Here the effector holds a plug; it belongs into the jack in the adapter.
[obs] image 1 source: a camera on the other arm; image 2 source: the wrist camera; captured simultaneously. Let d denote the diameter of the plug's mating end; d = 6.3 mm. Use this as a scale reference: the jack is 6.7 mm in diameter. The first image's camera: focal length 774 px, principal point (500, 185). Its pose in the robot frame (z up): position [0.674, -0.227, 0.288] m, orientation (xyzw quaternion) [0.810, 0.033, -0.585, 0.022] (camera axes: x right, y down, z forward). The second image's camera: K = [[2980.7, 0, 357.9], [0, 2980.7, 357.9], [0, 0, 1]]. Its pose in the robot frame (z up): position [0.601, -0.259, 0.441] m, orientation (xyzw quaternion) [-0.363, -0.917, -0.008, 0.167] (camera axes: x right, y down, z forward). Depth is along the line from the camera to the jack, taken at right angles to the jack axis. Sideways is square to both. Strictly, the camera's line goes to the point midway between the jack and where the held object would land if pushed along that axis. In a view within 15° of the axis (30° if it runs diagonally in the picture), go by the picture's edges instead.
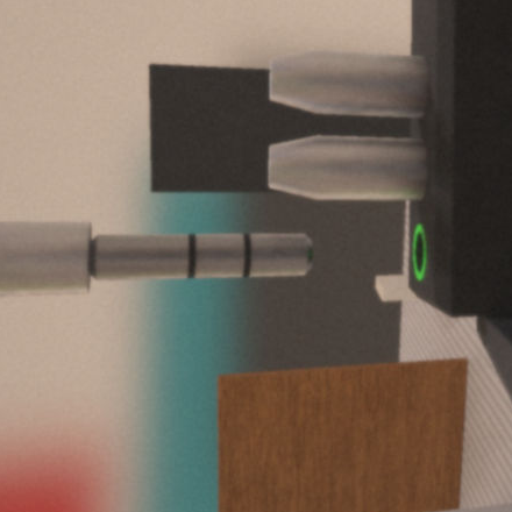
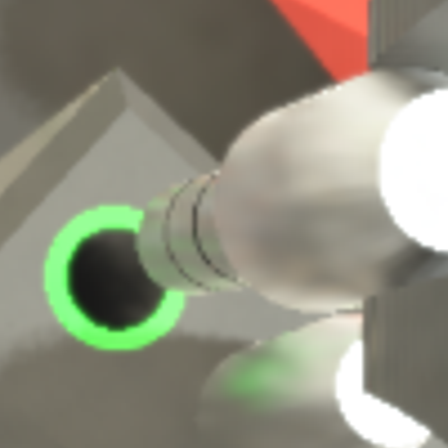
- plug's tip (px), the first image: (309, 254)
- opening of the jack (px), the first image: (419, 252)
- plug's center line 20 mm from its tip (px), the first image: (168, 256)
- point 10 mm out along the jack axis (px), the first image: (357, 253)
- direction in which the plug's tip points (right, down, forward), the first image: [0.91, 0.02, 0.42]
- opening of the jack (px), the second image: (116, 278)
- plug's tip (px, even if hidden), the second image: (188, 240)
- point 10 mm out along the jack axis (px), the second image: (157, 257)
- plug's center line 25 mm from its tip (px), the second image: (290, 213)
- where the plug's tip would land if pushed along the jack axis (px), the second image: (115, 278)
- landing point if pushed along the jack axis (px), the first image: (419, 252)

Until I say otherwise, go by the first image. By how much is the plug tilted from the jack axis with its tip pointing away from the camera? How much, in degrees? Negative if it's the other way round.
6

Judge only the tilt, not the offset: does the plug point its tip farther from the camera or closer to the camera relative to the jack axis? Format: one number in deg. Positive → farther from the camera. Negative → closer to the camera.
6

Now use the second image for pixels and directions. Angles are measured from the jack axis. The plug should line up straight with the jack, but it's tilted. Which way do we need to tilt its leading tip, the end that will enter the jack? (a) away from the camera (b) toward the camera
b

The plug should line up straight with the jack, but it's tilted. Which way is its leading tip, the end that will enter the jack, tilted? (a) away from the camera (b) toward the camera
a
